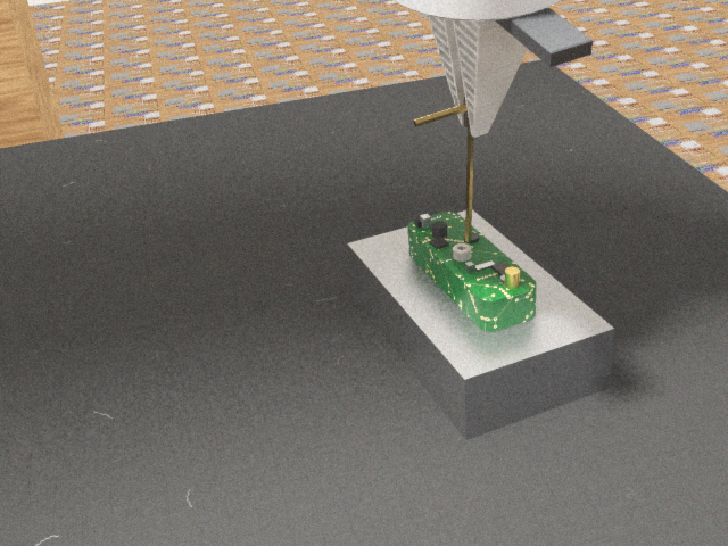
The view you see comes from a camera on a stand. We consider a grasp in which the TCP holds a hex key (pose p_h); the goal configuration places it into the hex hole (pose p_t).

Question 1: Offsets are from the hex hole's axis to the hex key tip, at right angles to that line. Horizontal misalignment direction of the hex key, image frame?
right
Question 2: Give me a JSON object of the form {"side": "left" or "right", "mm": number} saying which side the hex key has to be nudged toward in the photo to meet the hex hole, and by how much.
{"side": "left", "mm": 3}
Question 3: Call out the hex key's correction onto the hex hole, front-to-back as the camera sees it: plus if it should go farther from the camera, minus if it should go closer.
-2 mm
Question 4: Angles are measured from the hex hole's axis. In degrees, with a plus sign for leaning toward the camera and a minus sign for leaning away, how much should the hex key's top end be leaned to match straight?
-12°
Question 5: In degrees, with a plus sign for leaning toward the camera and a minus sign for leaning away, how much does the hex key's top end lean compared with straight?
+12°
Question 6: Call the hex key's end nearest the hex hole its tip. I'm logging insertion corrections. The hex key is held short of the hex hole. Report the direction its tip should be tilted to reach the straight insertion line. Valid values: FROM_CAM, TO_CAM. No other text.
TO_CAM
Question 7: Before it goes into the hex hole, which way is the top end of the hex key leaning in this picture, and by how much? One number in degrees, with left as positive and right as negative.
-2°
